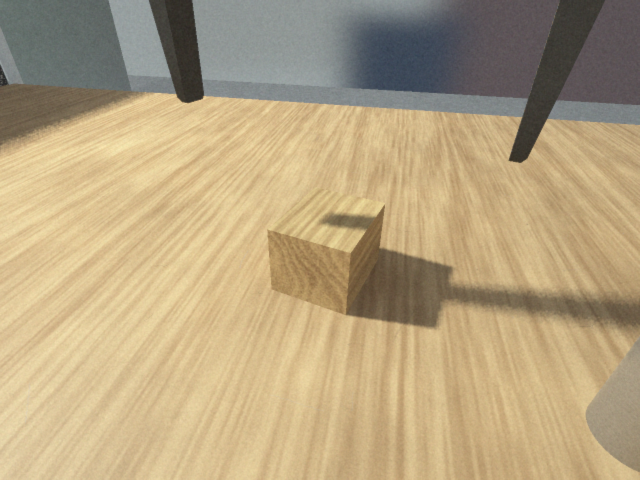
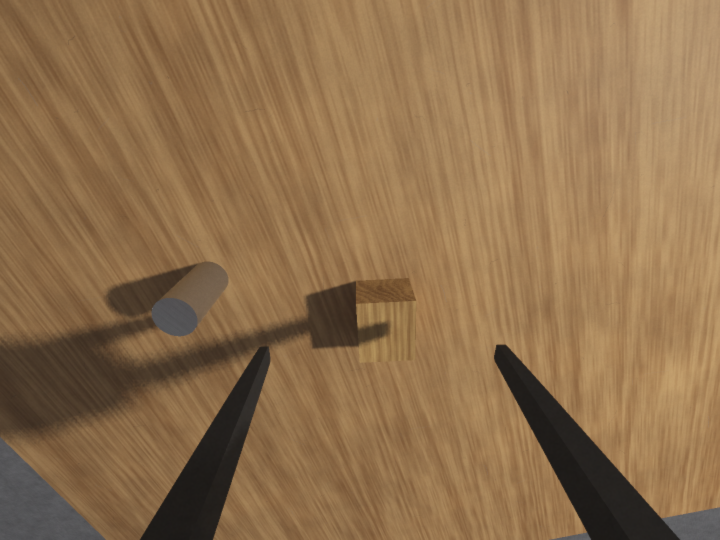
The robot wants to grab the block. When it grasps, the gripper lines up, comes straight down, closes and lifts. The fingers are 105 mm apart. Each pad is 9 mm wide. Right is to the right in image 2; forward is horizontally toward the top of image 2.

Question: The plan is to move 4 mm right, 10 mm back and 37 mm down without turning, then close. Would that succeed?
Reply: No
